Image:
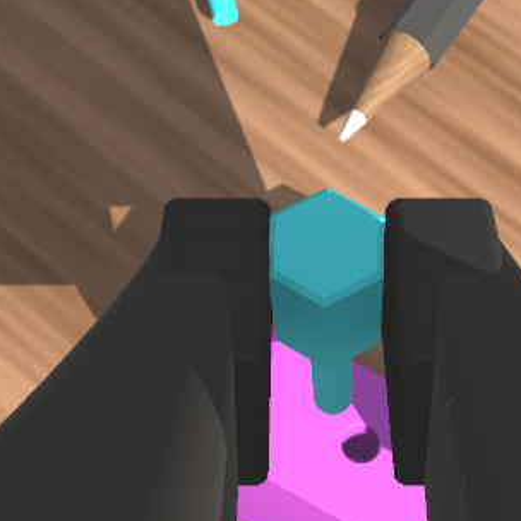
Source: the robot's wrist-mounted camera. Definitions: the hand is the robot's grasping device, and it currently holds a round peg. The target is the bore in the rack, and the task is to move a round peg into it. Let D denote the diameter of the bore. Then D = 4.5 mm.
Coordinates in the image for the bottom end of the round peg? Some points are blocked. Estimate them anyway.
(332, 396)

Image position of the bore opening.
(360, 443)

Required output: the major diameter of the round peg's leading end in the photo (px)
39

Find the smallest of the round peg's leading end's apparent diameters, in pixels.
36

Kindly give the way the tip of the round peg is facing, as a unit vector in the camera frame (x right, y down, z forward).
[0.04, 0.37, 0.93]

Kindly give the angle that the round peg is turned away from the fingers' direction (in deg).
60

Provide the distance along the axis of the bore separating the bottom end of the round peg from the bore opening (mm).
13.0

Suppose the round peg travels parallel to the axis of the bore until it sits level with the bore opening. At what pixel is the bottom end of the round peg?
(330, 431)

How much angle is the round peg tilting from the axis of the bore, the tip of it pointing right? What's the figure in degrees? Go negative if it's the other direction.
2

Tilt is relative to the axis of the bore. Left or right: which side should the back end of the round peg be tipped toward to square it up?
Right

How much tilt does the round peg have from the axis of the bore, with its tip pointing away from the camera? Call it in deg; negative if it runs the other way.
0

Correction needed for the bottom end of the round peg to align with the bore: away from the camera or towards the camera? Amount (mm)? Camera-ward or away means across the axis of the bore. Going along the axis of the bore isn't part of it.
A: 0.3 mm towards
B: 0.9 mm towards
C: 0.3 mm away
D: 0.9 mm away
B

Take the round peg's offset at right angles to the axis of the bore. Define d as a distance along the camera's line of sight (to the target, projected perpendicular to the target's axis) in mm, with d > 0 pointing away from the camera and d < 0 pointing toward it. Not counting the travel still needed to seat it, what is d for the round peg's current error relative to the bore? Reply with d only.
0.9

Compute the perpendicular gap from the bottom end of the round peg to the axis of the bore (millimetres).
3.8
